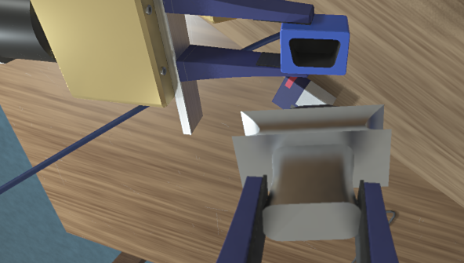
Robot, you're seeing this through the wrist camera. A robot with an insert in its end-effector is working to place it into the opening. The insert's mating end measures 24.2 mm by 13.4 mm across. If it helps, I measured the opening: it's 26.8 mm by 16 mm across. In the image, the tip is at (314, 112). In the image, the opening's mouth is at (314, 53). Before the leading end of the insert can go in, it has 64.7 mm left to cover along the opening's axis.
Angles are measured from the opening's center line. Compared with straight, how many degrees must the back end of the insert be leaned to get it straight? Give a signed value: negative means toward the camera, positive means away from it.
+6°
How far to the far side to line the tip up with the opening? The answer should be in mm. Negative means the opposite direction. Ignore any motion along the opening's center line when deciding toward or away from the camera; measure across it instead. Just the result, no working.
6
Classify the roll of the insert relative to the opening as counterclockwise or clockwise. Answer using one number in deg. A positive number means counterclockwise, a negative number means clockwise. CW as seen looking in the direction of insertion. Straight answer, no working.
6
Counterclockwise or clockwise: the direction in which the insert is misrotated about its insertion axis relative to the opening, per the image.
counterclockwise
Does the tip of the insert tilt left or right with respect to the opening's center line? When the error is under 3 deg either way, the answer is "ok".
ok
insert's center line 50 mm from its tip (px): (312, 196)
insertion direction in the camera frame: [0.01, -0.65, 0.76]
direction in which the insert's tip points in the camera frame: [0.02, -0.57, 0.82]
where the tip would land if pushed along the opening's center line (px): (315, 41)
